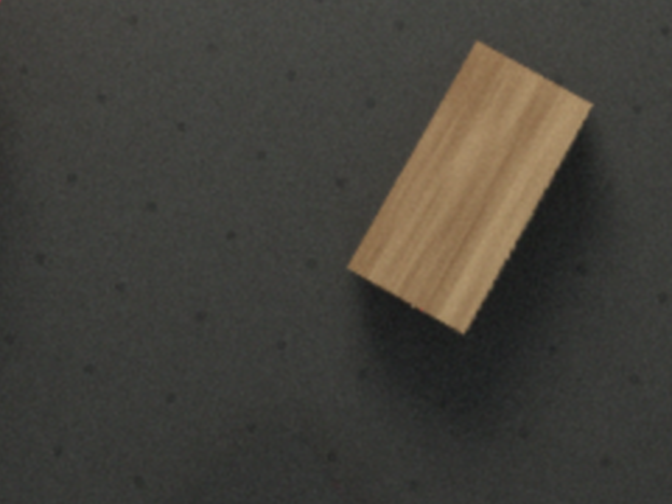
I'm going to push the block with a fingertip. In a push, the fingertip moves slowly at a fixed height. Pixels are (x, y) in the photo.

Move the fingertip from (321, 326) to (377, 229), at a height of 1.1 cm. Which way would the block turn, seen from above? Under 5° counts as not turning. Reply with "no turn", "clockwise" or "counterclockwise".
clockwise

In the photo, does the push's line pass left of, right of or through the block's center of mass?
Left of it

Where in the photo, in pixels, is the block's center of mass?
(471, 189)

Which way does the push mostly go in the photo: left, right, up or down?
up
